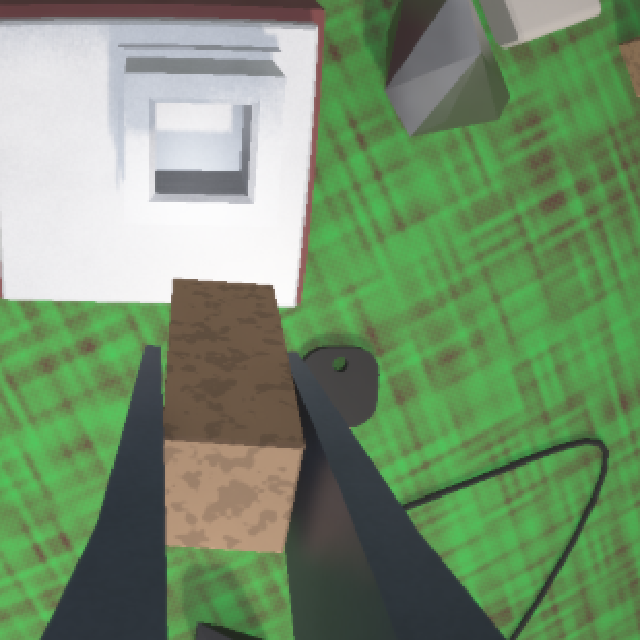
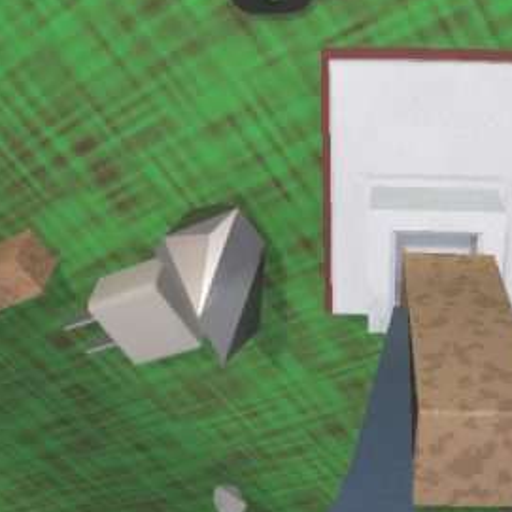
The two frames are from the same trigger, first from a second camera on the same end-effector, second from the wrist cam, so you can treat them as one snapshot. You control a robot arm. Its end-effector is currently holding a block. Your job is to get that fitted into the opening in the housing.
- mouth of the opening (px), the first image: (203, 151)
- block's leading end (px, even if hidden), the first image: (218, 325)
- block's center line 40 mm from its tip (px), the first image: (224, 465)
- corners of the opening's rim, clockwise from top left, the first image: (156, 104), (252, 107), (248, 198), (155, 195)
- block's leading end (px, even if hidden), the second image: (444, 293)
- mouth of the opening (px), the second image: (435, 274)
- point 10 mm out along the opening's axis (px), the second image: (437, 292)
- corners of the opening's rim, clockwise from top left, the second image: (396, 235), (478, 237), (473, 312), (394, 310)
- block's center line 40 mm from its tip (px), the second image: (470, 430)
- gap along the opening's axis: 45.0 mm
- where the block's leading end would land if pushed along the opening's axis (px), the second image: (434, 212)
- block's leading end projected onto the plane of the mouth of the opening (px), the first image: (204, 224)
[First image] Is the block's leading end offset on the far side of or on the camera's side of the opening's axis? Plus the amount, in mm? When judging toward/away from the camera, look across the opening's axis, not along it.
far side, 15.8 mm
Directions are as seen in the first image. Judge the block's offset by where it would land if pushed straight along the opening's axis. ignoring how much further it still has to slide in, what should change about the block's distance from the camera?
make it closer
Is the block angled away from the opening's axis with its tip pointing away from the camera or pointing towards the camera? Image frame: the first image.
away
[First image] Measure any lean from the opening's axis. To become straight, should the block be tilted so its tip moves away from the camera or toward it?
It should be tilted so its tip moves toward the camera.
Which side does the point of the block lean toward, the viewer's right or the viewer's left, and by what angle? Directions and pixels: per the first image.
The viewer's right, 2°
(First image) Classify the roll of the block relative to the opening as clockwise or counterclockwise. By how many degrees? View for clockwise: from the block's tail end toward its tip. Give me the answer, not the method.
clockwise, 2°
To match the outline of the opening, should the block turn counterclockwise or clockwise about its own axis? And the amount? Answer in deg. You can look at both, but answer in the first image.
counterclockwise, 2°
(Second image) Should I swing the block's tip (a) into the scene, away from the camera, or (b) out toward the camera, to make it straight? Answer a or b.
a
